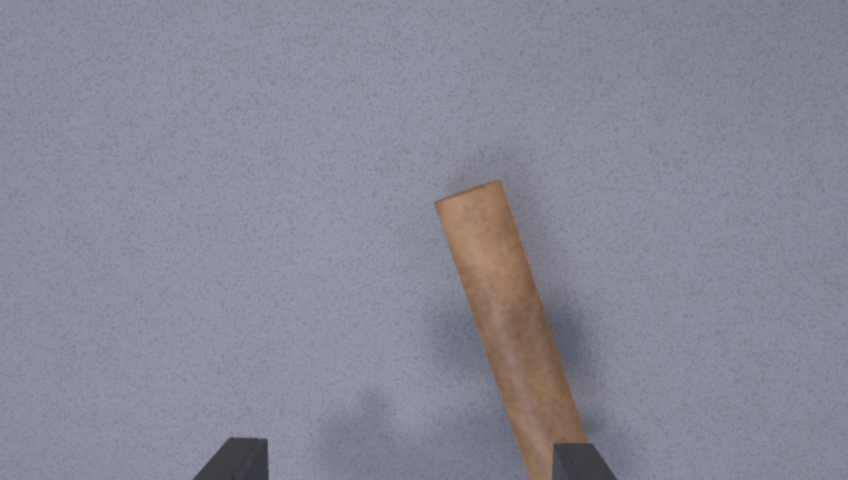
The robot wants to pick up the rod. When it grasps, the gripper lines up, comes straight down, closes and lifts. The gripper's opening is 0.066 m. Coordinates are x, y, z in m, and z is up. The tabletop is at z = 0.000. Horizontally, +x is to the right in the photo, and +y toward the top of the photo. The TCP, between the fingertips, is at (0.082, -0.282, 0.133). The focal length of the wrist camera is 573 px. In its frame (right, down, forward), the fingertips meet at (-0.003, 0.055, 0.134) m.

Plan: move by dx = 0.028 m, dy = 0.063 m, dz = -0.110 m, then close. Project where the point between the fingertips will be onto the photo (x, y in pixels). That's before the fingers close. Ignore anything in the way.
(488, 186)

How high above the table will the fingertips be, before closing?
0.023 m

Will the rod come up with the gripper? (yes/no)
no
